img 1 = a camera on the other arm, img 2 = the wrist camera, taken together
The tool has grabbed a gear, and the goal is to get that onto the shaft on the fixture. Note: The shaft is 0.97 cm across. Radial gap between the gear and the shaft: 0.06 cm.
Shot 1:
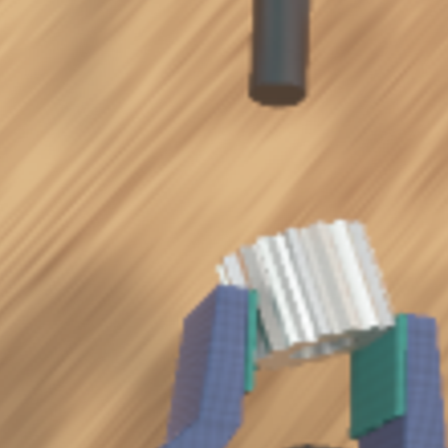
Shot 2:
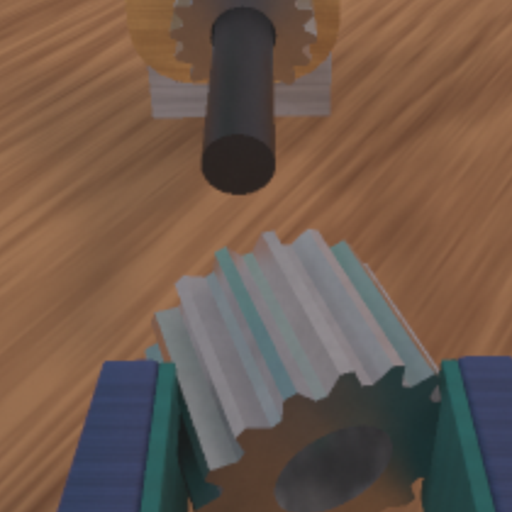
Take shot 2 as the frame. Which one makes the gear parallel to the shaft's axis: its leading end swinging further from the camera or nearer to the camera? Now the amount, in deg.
Nearer, 1°

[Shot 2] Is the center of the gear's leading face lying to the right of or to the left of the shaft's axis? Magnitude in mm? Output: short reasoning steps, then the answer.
Leading end at (263, 324), shaft at (238, 165)
Gap along the axis ≈ 27.3 mm
Pushed straight on, it lands at (262, 165)
Its miss has a component of 24.3 px to the right
Scale that way ≈ 7.8 px/mm
Offset = 24.3 / 7.8 = 3.1 mm
So: Right, 3.1 mm

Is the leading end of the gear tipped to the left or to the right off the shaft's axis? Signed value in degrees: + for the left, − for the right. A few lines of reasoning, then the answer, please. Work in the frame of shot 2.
Leading end at (263, 324)
10 mm back along its center line: (300, 401)
If it were straight, that would be at (263, 407)
The difference has a component of 37.6 px to the right
At about 10.99 px/mm, that's 37.6 / 10.99 = 3.4 mm
Its tail end leans asin(3.4 / 10) = 20° that way, so its leading end points to the left
So: 20

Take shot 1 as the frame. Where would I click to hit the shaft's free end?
(277, 95)

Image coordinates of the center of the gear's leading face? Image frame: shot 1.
(289, 247)

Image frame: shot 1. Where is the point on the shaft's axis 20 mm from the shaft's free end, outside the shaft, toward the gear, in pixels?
(272, 203)

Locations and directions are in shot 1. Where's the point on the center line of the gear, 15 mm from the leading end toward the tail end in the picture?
(318, 333)

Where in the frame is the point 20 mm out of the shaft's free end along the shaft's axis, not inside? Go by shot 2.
(233, 274)

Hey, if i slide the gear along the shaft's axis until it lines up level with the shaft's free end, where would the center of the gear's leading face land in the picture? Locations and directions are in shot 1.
(295, 98)

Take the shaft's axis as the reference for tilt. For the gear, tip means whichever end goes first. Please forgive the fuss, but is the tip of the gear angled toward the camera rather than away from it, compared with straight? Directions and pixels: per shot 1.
Yes

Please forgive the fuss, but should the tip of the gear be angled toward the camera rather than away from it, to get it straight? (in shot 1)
No
